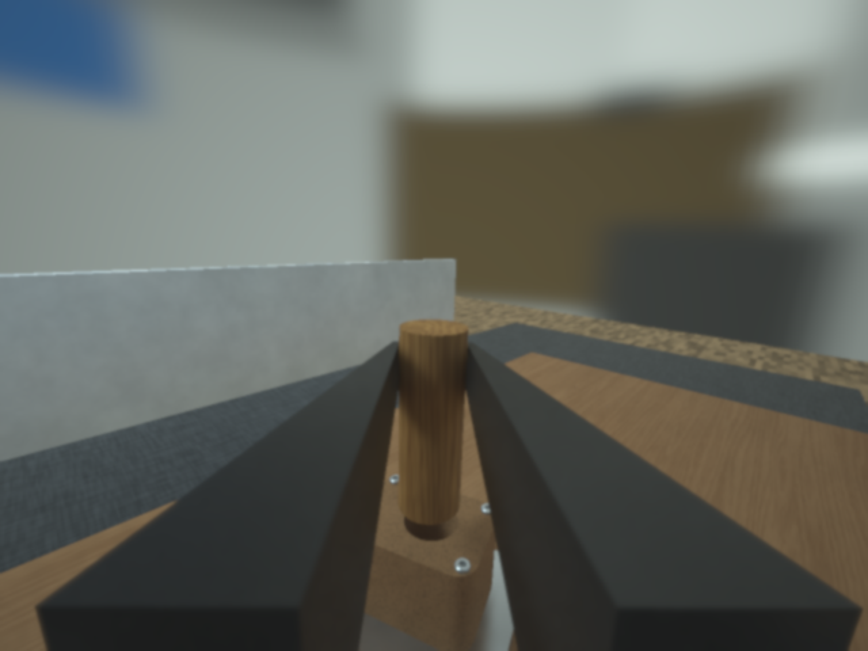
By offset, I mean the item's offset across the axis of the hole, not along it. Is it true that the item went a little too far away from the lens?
No
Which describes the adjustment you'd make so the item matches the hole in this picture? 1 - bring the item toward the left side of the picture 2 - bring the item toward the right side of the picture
2
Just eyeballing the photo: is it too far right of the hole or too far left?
It's too far left.
